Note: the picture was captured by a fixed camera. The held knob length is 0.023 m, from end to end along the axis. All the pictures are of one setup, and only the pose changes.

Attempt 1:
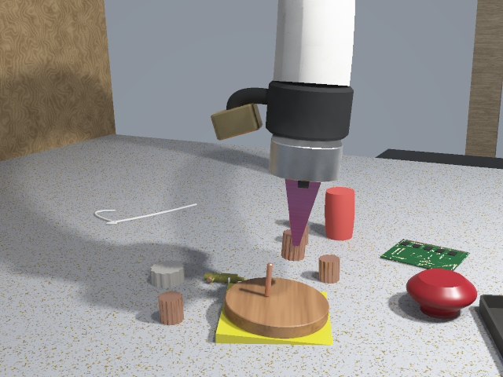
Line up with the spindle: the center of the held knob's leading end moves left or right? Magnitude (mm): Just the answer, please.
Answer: 20.0 mm left
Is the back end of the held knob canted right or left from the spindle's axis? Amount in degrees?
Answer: 0°
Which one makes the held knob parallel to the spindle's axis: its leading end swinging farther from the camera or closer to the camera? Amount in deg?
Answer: 0°
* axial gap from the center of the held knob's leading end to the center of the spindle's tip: 0.2 mm

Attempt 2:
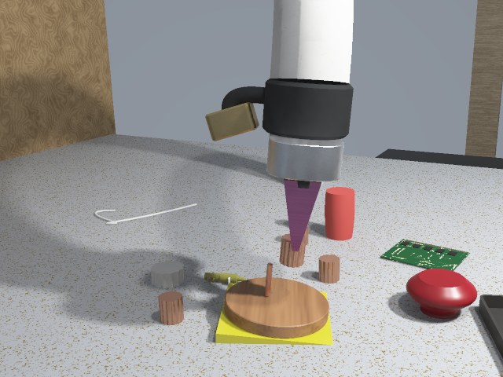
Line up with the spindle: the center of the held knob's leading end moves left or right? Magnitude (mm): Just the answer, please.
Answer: 18.9 mm left
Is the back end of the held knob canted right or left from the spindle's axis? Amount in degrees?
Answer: 1° right
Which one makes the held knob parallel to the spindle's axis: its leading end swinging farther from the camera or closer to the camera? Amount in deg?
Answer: 3° closer
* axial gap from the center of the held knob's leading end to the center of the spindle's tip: 3.3 mm

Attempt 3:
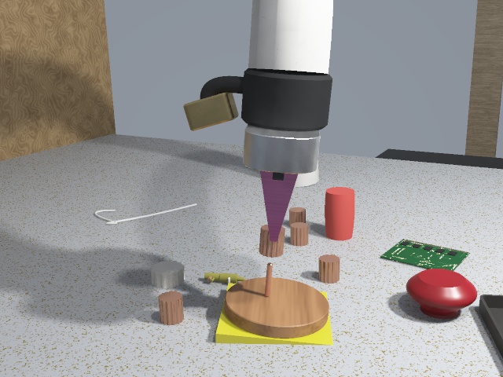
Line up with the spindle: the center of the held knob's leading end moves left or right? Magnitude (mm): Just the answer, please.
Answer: 0.0 mm
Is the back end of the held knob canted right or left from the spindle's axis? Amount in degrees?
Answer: 0°
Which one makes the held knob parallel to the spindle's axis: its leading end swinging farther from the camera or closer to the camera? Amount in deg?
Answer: 0°
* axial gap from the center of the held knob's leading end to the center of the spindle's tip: 10.2 mm

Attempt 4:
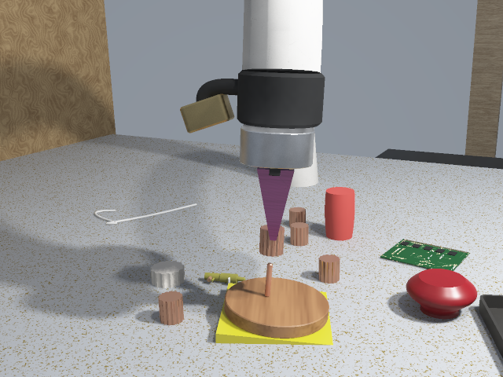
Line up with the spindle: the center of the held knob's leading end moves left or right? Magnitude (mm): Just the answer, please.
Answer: 0.2 mm left
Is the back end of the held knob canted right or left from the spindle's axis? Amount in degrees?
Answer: 2° left
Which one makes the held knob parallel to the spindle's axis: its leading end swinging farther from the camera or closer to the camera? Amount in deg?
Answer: 2° farther
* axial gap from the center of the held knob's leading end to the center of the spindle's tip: 8.9 mm

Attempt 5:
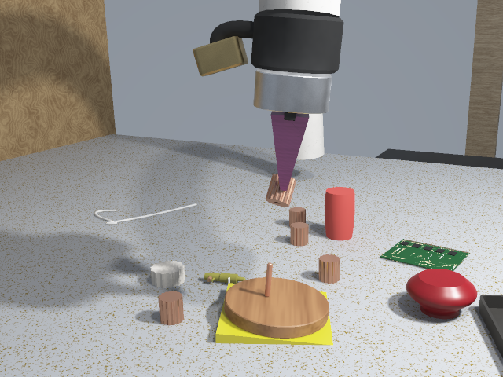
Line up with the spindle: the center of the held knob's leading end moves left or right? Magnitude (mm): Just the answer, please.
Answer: 1.7 mm left
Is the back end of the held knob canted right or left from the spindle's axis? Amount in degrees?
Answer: 11° right
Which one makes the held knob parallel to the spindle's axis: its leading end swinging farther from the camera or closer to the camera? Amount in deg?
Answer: 30° farther
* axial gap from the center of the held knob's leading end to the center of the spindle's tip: 57.3 mm

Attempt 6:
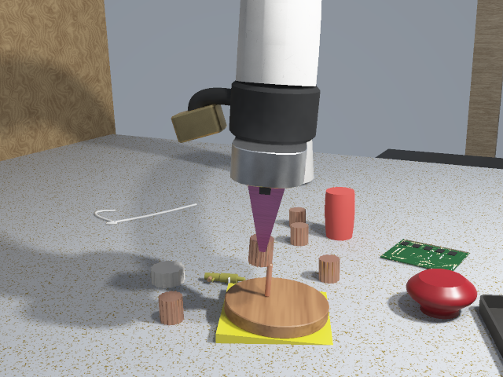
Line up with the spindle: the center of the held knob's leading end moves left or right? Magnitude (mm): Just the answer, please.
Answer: 8.9 mm right
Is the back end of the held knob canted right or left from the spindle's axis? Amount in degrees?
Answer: 0°
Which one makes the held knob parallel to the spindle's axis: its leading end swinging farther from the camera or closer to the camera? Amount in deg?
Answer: 2° closer
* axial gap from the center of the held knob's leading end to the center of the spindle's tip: 0.4 mm

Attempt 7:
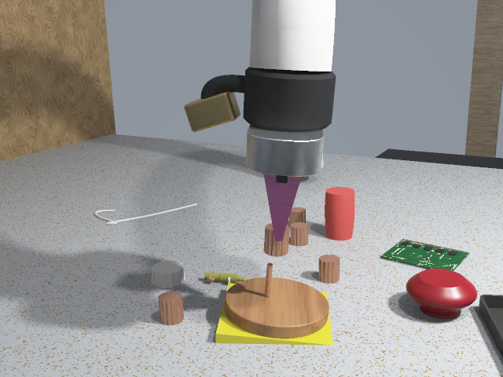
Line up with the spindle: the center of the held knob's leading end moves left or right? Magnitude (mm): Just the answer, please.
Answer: 4.3 mm left
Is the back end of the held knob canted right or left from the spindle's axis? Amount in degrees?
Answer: 1° left
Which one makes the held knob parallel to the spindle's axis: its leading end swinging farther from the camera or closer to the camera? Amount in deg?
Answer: 3° closer
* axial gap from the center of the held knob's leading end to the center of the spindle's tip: 13.0 mm

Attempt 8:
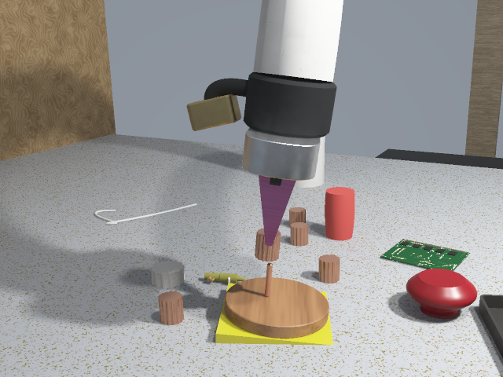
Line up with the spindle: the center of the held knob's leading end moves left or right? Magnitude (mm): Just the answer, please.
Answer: 3.4 mm right
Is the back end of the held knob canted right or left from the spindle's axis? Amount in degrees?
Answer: 0°
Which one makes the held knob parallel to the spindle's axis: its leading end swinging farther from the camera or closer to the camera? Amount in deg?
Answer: 2° closer
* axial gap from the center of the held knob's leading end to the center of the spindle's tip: 6.1 mm
